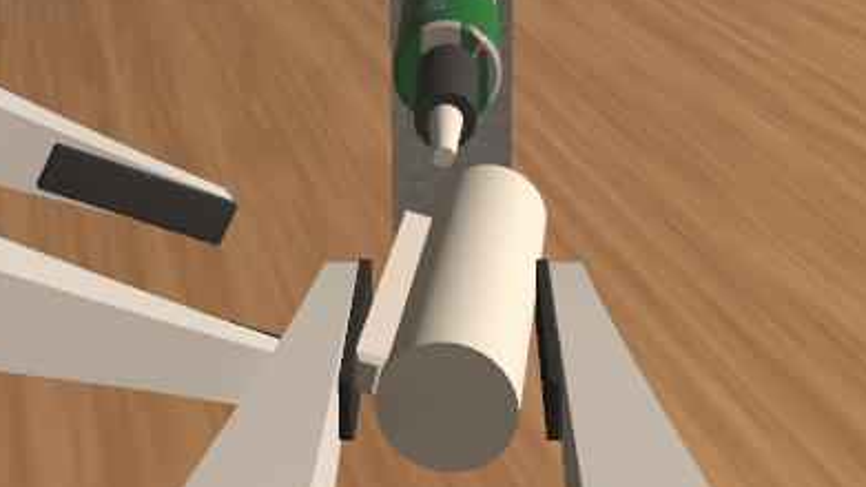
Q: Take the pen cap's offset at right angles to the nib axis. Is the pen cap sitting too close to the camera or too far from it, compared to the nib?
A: Too far
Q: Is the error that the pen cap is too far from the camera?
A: Yes
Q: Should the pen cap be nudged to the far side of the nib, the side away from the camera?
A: No
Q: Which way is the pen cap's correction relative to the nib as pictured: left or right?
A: Left
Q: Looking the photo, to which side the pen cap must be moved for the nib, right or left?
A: Left
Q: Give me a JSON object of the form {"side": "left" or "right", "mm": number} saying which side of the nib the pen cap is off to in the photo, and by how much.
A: {"side": "right", "mm": 5}
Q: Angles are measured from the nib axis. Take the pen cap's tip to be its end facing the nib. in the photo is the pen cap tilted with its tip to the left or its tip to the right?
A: right
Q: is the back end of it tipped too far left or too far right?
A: left
